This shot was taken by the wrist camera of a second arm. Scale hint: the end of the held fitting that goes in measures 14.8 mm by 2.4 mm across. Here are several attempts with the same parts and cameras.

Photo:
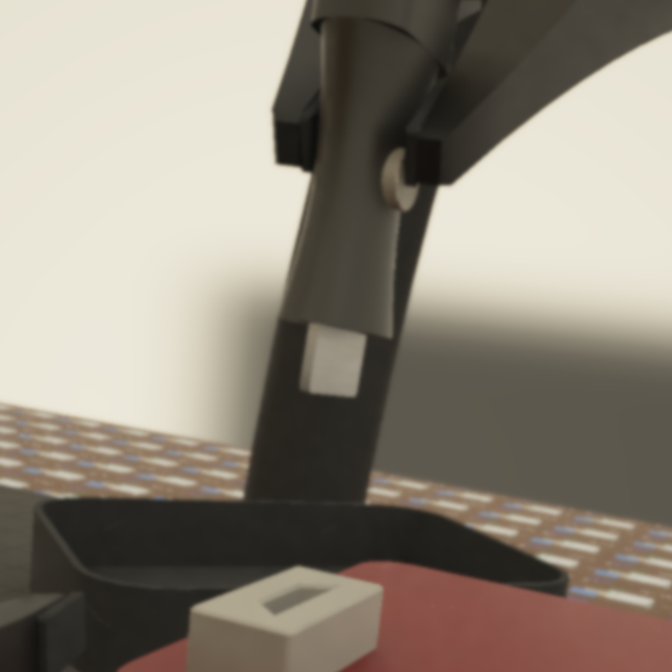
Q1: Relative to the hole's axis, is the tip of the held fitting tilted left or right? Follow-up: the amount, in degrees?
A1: Left, 3°

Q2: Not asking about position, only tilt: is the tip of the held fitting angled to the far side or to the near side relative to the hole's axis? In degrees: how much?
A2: Near side, 3°

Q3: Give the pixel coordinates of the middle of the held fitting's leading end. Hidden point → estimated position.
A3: (325,393)

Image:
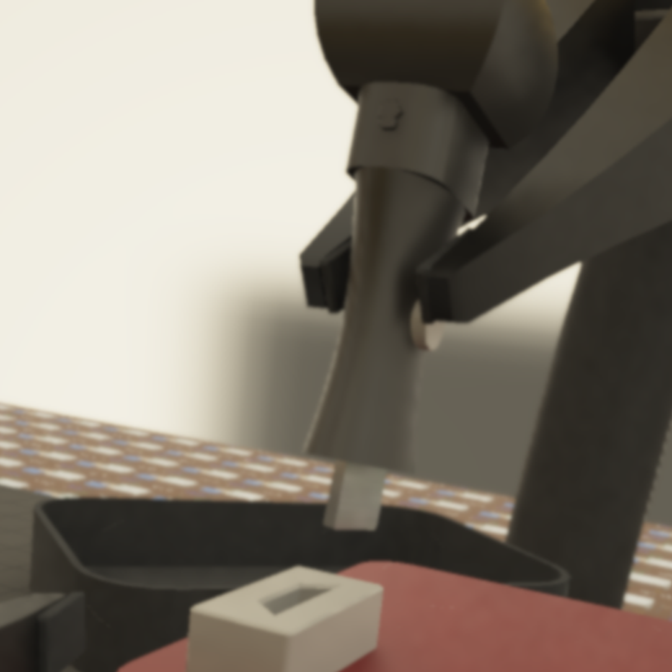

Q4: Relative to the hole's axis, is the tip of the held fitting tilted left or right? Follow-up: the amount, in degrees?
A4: Left, 5°

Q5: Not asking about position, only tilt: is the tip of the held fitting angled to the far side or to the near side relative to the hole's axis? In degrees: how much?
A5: Near side, 8°

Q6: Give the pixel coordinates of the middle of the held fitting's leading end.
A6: (347,527)

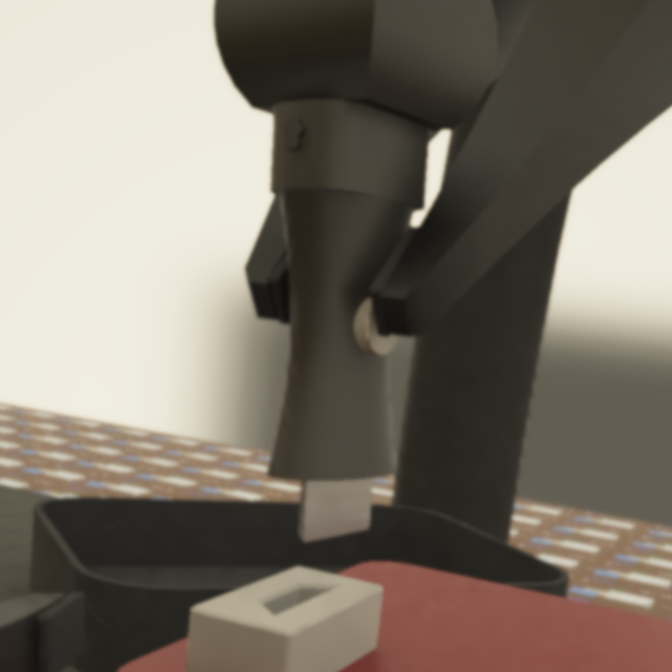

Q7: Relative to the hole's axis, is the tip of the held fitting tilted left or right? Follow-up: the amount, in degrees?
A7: Right, 3°

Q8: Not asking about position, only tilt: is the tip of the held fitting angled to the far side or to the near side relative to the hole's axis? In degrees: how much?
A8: Near side, 1°

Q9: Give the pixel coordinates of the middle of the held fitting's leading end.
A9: (330,534)

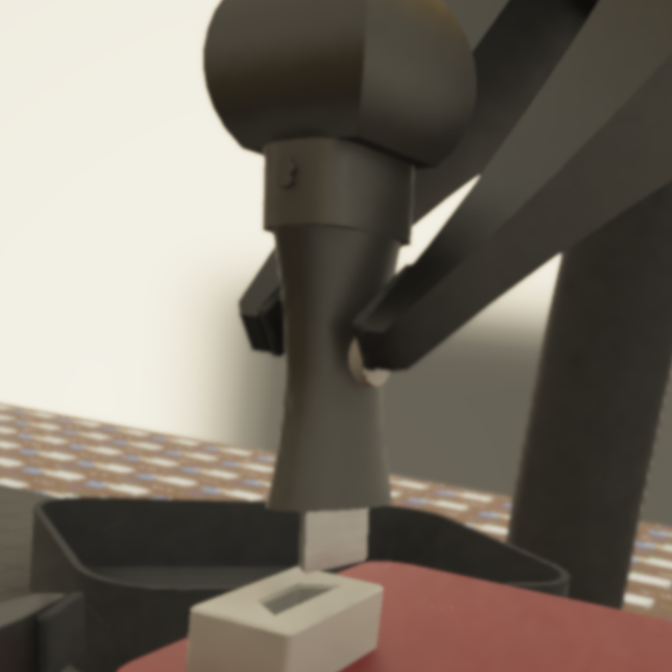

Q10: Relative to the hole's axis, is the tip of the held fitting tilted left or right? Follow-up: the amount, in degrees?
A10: Right, 5°

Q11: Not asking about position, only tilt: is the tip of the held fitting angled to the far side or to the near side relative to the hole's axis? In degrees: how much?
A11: Near side, 4°

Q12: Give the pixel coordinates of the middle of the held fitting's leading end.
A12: (329,565)

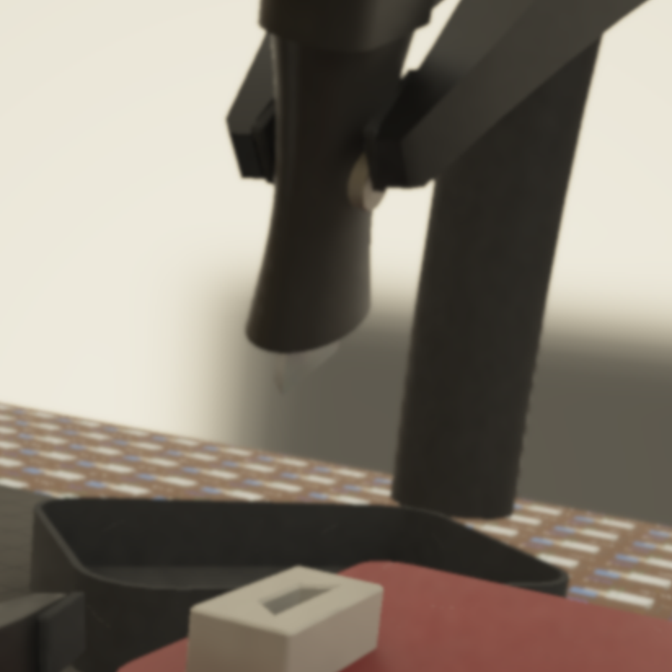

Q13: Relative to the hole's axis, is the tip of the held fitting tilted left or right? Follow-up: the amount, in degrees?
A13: Left, 1°

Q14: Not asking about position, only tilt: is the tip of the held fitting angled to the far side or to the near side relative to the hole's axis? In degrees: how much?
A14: Far side, 28°

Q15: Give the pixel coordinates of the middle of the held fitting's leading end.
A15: (302,370)

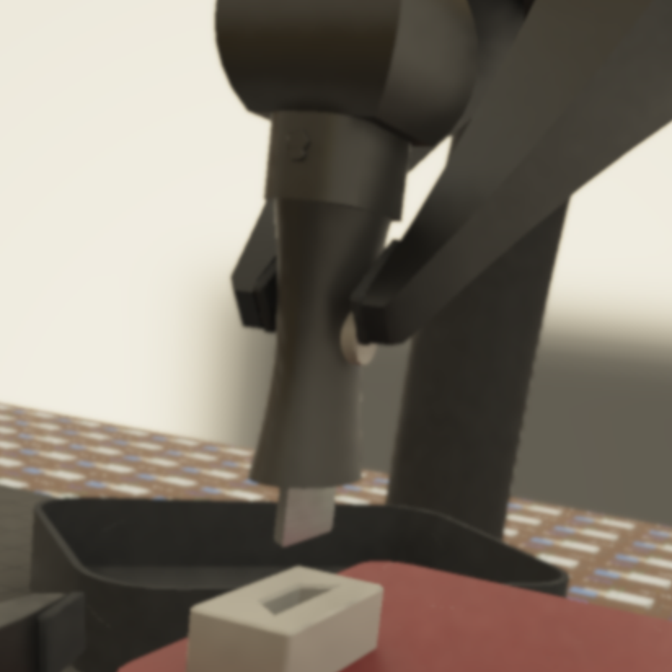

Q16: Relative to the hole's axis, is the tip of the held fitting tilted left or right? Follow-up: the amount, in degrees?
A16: 0°

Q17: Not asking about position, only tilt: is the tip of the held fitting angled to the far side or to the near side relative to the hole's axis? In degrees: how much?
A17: 0°

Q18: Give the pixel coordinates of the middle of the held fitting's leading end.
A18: (300,537)

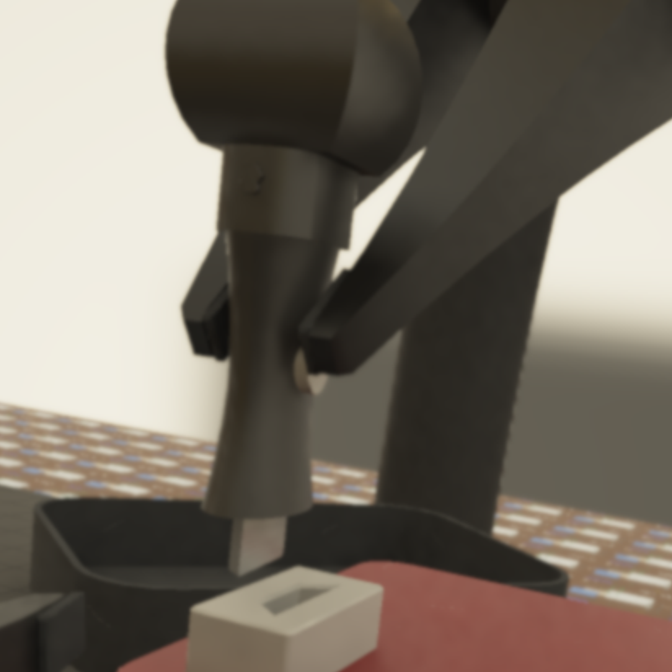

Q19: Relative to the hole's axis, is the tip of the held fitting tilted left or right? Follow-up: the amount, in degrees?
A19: 0°

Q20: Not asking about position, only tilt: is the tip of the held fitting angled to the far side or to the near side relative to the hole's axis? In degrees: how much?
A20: 0°

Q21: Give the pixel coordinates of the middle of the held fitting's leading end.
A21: (253,564)

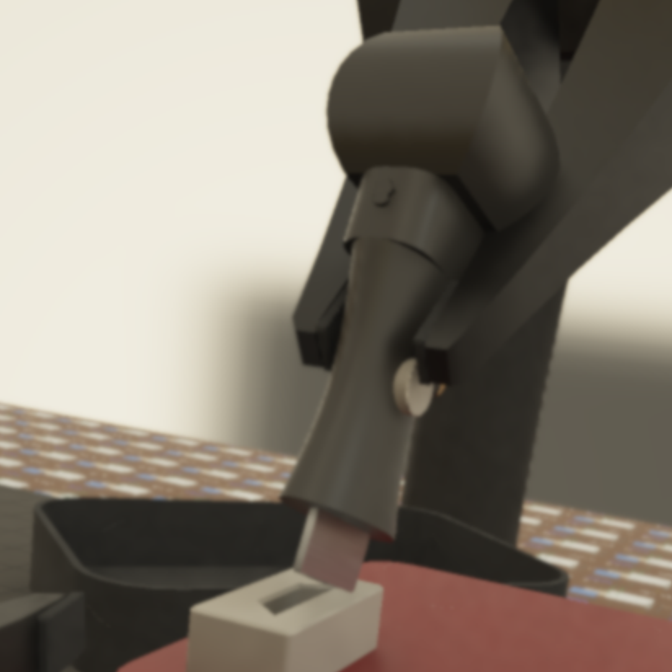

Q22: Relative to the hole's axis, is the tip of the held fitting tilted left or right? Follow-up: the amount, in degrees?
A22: Left, 10°

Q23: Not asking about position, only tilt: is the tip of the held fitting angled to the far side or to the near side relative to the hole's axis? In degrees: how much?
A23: Near side, 18°

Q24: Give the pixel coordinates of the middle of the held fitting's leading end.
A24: (320,581)
